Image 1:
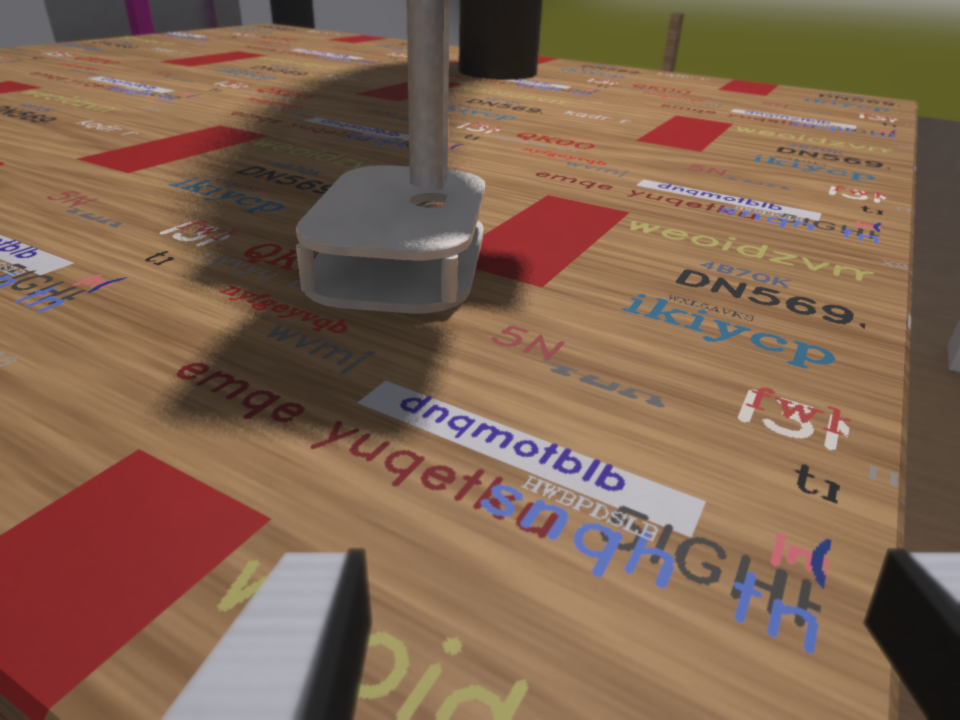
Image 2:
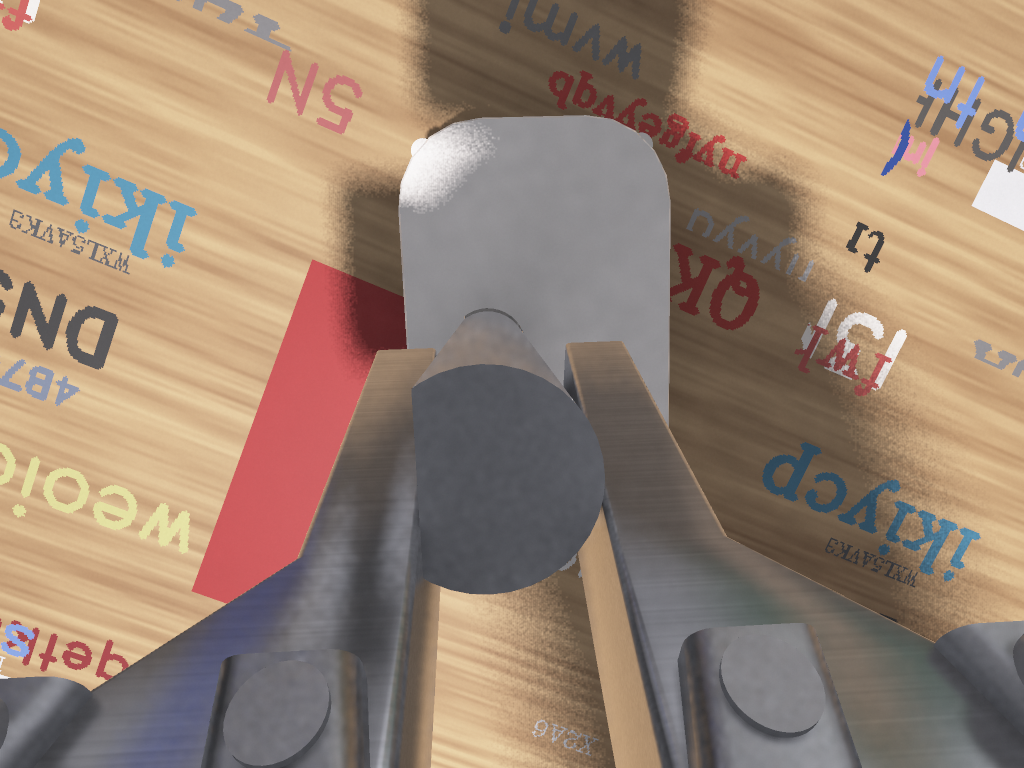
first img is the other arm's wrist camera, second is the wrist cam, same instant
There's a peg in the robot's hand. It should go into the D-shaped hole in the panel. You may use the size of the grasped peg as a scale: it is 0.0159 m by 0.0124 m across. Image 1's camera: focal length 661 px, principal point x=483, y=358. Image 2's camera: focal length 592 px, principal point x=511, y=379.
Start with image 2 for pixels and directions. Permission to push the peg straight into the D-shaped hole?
Yes. It's lined up and straight, so slide it straight in.
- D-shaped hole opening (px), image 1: x=432, y=200
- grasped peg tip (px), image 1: x=432, y=182
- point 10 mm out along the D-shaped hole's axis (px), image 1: x=432, y=172
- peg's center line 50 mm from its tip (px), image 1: x=432, y=25
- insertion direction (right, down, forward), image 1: [-0.04, 0.85, 0.53]
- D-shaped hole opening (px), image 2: x=487, y=346
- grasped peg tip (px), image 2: x=487, y=350
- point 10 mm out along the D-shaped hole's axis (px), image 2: x=488, y=351
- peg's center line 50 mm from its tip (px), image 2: x=487, y=394
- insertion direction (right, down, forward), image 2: [-0.04, -0.16, 0.99]
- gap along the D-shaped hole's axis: 6.5 mm
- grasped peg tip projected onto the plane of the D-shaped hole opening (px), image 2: x=487, y=347
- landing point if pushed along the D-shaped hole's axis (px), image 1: x=432, y=200
